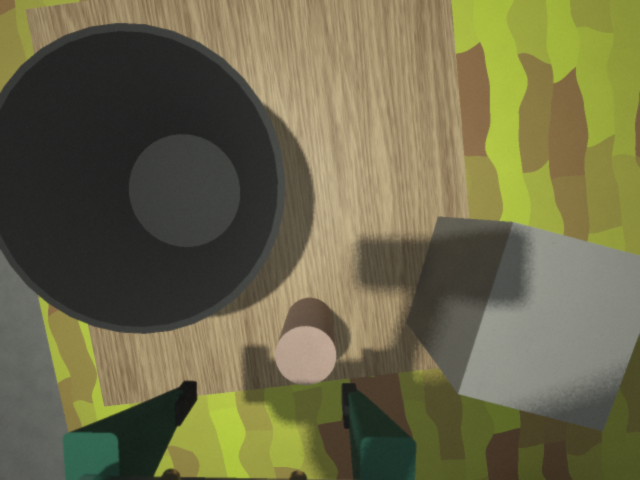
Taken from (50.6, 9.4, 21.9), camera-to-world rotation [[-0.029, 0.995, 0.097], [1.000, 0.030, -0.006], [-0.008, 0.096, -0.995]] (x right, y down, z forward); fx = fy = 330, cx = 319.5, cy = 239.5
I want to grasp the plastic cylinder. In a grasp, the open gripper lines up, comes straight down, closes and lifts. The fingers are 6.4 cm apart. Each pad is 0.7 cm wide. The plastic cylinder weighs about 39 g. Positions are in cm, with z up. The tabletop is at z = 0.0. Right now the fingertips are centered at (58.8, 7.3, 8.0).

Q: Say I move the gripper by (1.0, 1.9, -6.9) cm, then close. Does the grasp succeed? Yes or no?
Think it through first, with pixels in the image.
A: Open fingertips: (265, 347) and (363, 348)
Their height above the table: 1.1 cm
Way in: clear.
The fingers overlap it by 4.4 cm from their tips.
Width at the pads: 2.6 cm
Once gripped, the pads press on it about 5° from head-on.
Weight: about 39 g
Center of mass: (308, 335), 1.4 cm horizontally from the middle of where it's gripped
The pads can hold that.
Answer: Yes

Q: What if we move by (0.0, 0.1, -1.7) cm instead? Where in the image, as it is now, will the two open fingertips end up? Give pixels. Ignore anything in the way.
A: (211, 372) and (340, 373)

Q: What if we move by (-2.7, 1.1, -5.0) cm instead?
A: (248, 300) and (357, 302)

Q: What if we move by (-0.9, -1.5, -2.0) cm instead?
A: (183, 349) and (310, 351)

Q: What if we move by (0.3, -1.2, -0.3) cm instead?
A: (174, 391) and (315, 393)

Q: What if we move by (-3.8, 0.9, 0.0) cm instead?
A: (218, 308) and (365, 310)

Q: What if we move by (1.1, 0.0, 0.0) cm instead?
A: (197, 414) and (340, 416)

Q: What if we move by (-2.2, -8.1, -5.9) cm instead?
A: (103, 299) and (206, 300)
